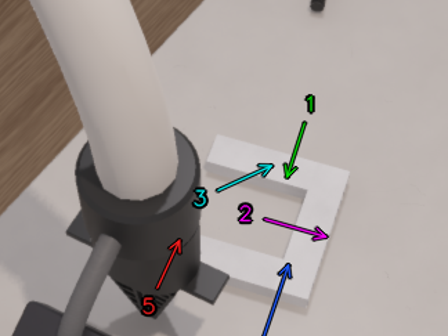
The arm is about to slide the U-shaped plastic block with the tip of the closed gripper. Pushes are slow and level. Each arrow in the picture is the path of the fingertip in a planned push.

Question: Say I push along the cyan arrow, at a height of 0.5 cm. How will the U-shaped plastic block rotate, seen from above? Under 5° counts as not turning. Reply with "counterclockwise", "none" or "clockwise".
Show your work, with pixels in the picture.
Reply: The push goes from (217, 190) to (271, 165).
In the picture, it goes mostly right.
The center of mass is at (272, 222).
The push's line passes above the center of mass.
Pushing right, above the center of mass, turns it clockwise.
Answer: clockwise
